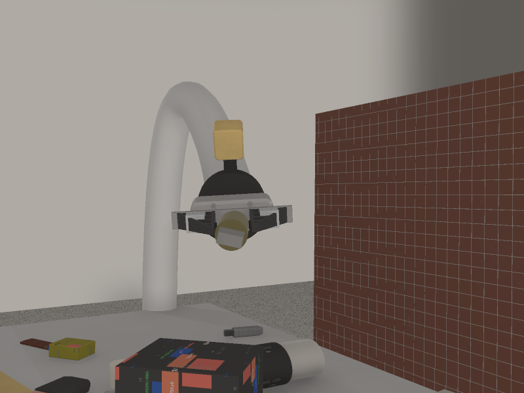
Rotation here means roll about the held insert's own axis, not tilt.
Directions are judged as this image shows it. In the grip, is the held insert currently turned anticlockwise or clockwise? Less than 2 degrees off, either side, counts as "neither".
clockwise
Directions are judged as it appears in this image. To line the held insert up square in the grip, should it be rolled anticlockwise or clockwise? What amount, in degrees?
anticlockwise, 15 degrees
